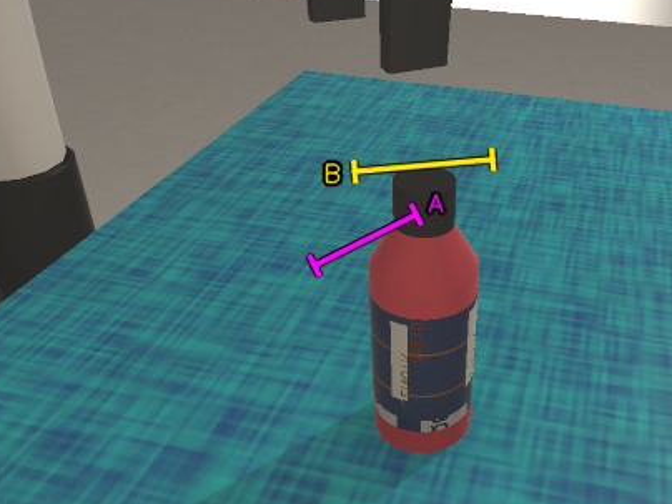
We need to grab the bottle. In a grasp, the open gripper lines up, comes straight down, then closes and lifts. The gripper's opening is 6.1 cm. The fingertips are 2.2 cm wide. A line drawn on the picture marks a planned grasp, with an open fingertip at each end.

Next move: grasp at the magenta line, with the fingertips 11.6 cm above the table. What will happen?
A finger hits the bottle on the way in.
